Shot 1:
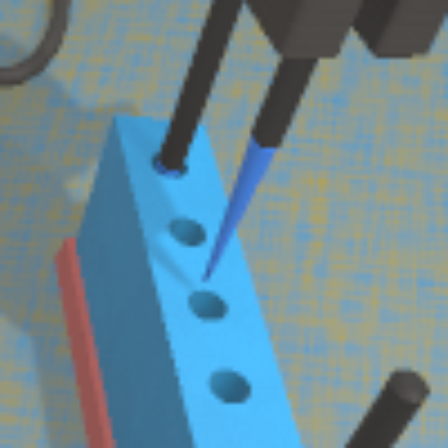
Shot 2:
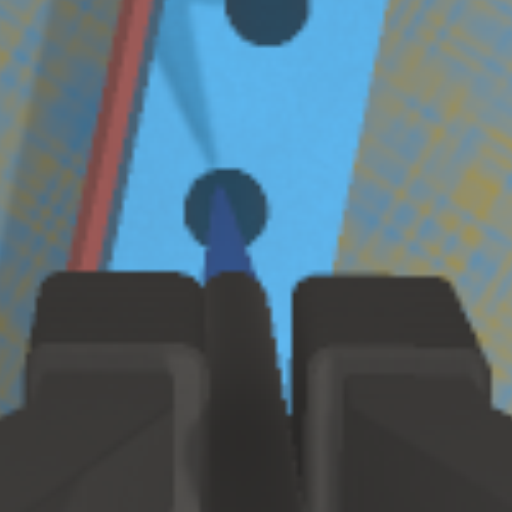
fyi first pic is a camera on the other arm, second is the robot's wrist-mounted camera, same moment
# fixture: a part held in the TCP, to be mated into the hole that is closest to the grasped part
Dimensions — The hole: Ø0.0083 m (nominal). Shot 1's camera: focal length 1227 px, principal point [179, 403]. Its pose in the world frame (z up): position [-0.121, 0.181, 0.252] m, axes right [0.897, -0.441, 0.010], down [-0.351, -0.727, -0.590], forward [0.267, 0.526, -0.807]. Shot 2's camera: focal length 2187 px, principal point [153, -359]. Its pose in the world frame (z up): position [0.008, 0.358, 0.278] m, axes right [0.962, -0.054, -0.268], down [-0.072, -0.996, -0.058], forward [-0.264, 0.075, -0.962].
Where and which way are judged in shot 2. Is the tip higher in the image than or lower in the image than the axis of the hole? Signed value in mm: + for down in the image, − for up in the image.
-2.8
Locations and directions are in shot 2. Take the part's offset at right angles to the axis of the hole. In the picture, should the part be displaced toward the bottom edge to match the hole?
Yes
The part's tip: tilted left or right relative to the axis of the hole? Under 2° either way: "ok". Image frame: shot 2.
ok
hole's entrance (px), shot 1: [207, 305]
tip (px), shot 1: [204, 281]
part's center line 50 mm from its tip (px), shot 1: [293, 74]
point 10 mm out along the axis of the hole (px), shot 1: [223, 270]
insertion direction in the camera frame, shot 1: [-0.28, 0.61, 0.74]
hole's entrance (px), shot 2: [225, 210]
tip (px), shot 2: [219, 191]
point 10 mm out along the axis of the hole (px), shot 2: [229, 238]
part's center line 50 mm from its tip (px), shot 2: [238, 363]
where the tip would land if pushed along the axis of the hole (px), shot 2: [218, 181]
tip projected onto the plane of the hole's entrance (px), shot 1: [198, 295]
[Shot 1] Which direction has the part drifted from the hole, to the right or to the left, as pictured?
It has drifted to the left.
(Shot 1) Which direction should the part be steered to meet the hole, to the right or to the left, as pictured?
It should be steered to the right.
